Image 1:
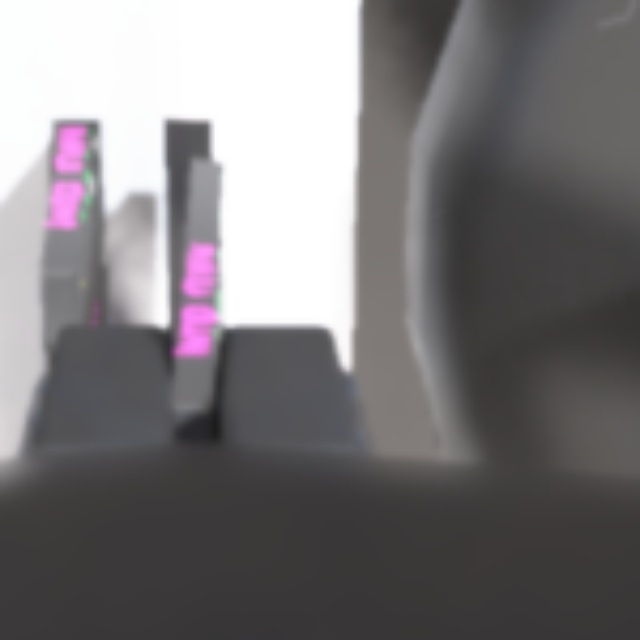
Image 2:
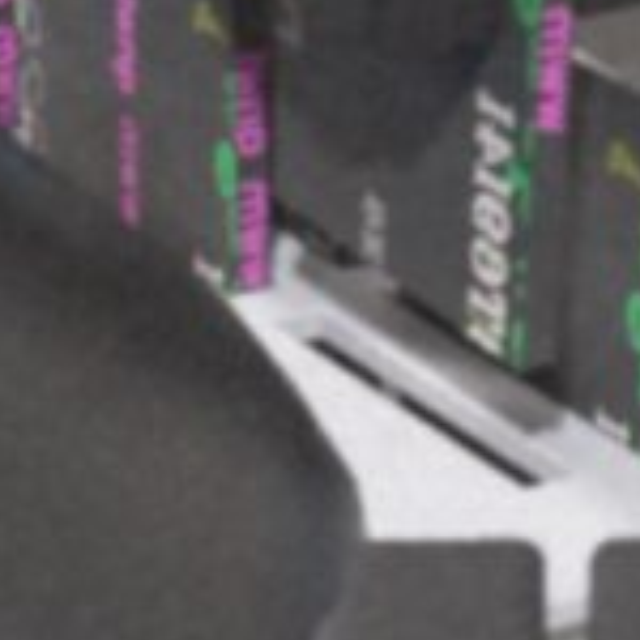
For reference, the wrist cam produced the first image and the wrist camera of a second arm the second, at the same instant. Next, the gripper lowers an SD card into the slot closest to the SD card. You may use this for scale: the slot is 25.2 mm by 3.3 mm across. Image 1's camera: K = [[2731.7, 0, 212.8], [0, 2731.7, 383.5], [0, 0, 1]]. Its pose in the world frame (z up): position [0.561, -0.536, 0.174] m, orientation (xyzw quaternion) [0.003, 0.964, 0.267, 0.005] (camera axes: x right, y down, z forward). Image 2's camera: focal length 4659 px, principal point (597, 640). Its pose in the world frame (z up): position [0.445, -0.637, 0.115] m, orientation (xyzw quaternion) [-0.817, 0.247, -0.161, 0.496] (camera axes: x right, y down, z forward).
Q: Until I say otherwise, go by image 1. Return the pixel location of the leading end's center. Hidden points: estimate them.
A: (209, 330)

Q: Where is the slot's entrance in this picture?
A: (189, 291)

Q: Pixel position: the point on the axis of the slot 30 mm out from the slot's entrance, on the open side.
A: (181, 545)

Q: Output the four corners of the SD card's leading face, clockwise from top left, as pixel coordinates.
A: (192, 157), (226, 157), (225, 491), (193, 491)

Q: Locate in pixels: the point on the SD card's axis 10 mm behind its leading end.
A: (204, 405)

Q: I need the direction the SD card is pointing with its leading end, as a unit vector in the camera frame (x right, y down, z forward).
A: [0.03, -0.48, 0.88]

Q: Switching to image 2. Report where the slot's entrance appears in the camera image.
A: (419, 394)

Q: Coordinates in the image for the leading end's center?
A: (408, 278)

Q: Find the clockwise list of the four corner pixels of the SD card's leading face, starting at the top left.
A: (273, 198), (307, 191), (553, 364), (518, 372)

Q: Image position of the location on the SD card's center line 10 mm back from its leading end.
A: (416, 97)

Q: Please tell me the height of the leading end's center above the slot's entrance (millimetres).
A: 7.3 mm

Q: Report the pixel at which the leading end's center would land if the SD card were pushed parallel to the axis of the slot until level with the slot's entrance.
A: (409, 408)

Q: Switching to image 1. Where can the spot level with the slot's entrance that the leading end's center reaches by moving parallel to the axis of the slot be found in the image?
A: (210, 275)

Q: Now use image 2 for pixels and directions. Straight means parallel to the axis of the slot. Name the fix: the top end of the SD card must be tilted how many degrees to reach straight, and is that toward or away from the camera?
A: 2 degrees away from the camera

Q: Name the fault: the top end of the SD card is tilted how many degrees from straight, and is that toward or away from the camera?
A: 2 degrees toward the camera

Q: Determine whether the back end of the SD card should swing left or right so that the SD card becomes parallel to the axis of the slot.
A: left

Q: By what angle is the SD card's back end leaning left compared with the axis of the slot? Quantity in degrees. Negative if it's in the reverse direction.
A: -2

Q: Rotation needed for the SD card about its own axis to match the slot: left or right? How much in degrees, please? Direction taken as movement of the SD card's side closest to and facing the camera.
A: 0°

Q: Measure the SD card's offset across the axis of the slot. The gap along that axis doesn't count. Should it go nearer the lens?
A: No

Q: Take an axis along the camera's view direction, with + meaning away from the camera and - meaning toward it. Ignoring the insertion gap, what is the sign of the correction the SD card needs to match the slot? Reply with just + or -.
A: +
